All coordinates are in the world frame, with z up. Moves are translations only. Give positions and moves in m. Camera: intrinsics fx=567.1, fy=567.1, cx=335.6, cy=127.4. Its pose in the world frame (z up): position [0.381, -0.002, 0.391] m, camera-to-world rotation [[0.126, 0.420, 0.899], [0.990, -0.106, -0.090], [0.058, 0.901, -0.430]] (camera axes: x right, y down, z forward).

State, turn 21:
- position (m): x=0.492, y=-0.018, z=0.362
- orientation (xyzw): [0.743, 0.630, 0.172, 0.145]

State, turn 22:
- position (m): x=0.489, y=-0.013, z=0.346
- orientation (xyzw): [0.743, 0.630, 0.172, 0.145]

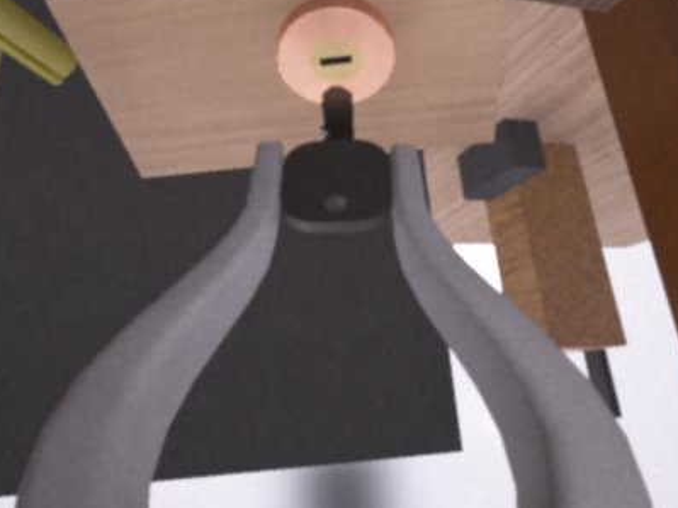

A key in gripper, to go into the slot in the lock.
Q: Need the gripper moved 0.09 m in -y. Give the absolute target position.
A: x=0.489, y=-0.103, z=0.346
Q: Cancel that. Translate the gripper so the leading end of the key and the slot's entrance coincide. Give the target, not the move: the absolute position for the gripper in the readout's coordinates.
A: x=0.493, y=-0.013, z=0.335
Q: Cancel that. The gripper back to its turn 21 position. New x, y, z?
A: x=0.492, y=-0.018, z=0.362
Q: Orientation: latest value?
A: [0.743, 0.630, 0.172, 0.145]
